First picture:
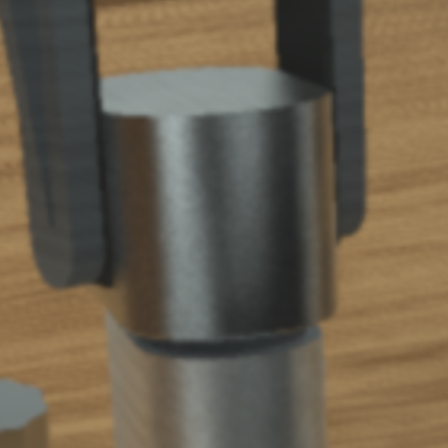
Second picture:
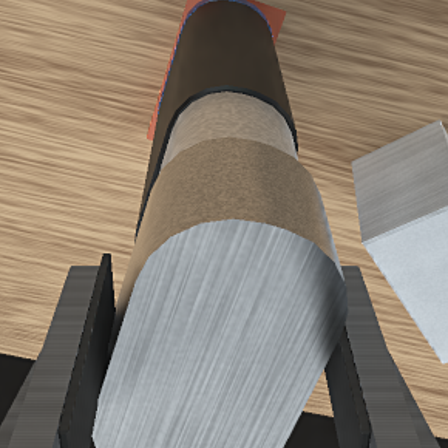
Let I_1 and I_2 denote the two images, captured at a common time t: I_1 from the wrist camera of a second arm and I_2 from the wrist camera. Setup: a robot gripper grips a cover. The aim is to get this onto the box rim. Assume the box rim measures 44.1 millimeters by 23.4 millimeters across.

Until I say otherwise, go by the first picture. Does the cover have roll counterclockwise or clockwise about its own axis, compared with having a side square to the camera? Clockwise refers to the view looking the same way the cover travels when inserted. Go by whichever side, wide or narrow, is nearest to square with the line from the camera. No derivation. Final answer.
counterclockwise

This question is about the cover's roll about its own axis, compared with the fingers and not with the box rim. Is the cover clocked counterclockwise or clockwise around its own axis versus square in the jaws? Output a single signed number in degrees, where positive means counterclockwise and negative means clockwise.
-18

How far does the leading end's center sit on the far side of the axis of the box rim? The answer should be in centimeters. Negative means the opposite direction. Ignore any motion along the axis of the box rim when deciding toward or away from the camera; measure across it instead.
0.0

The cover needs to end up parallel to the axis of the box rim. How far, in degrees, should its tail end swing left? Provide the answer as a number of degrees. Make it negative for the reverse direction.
0

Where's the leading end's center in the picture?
(207, 296)

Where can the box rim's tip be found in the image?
(208, 316)

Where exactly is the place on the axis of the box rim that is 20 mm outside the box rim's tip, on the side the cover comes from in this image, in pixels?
(199, 164)

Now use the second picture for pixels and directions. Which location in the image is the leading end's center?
(213, 273)

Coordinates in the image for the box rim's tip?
(212, 264)

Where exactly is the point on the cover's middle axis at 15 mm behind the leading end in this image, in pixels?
(212, 326)

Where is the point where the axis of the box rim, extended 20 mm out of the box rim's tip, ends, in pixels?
(212, 335)

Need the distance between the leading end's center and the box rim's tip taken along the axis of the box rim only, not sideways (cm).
0.3

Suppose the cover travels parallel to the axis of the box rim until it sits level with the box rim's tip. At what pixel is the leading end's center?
(213, 265)

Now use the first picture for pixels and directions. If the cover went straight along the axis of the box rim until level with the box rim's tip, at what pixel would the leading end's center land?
(208, 316)
